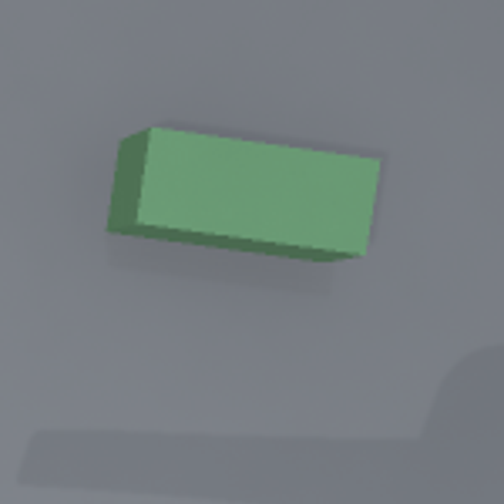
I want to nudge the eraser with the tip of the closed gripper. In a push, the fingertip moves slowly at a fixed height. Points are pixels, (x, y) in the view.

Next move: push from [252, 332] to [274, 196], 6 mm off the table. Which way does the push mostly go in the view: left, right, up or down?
up

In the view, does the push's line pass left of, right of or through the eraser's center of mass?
Right of it

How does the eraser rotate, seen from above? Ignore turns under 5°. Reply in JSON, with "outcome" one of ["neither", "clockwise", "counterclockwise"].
{"outcome": "counterclockwise"}
